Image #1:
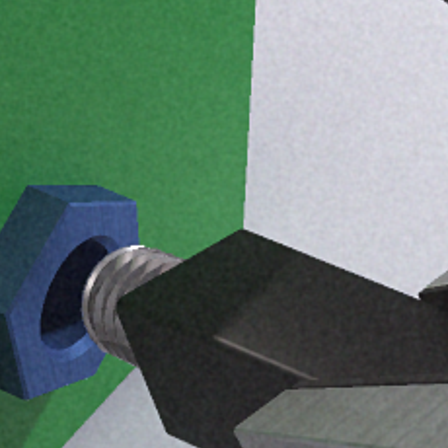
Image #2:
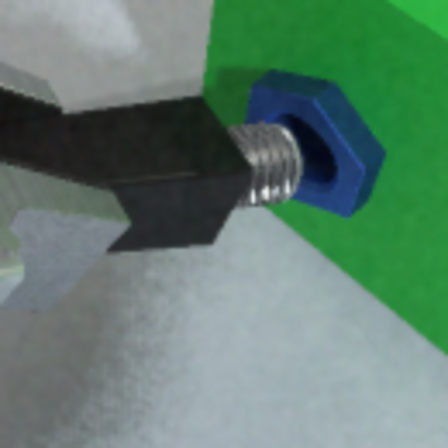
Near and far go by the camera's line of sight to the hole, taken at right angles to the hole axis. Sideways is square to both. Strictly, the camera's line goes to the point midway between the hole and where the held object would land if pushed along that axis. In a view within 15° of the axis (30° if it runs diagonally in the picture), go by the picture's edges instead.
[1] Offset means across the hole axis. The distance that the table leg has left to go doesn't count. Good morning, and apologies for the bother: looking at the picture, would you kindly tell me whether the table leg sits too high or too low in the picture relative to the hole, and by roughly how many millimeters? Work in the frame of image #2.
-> Too high, by 1.3 mm
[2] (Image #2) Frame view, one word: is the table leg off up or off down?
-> up
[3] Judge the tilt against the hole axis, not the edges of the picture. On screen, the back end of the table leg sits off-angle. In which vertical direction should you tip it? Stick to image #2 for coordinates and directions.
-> Down
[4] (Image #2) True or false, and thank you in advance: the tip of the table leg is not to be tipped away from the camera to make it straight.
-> True
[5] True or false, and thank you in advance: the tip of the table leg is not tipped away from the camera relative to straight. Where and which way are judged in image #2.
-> False
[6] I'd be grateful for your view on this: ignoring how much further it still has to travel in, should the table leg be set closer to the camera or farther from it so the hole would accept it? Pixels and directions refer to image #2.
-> farther
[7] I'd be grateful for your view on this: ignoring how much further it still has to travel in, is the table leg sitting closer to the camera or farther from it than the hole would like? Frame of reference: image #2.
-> closer
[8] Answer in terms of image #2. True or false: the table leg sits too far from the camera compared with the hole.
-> False
